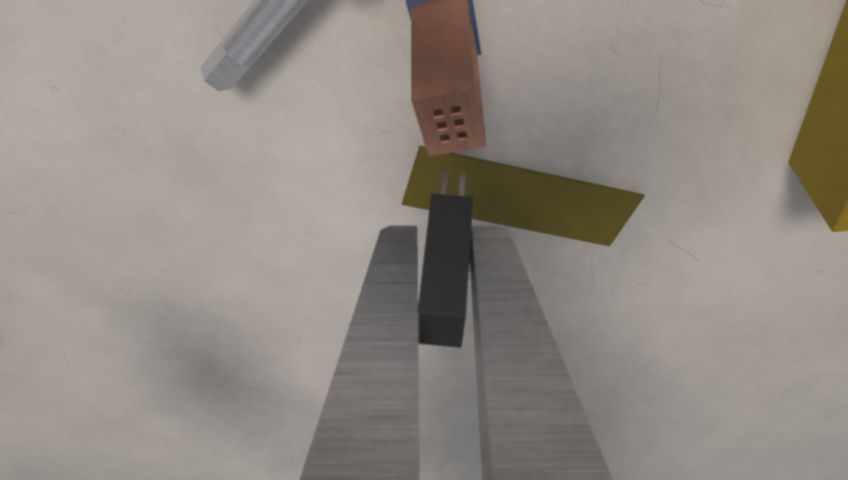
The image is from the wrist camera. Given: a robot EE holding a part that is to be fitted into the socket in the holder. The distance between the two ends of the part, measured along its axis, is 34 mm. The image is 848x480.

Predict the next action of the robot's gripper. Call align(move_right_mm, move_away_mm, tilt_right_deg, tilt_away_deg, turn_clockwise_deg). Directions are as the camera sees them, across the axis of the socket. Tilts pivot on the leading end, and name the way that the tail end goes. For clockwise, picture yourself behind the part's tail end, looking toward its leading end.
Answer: align(0.1, -9.6, 6, 3, -13)
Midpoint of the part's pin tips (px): [453, 185]
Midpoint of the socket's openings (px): [450, 124]
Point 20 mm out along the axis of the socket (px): [454, 204]
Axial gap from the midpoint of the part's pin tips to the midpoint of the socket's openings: 8 mm
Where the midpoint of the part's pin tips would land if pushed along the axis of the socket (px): [451, 157]
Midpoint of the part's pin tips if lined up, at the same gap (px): [452, 153]
